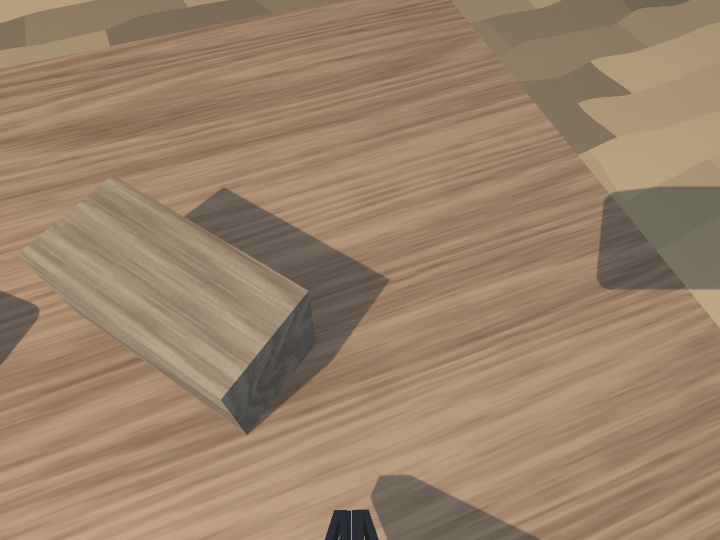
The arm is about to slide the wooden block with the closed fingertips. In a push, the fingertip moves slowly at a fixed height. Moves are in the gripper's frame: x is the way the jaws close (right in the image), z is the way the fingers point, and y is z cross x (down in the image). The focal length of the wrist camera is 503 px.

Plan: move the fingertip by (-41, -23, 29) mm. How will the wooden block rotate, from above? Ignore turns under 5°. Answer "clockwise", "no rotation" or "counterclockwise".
clockwise
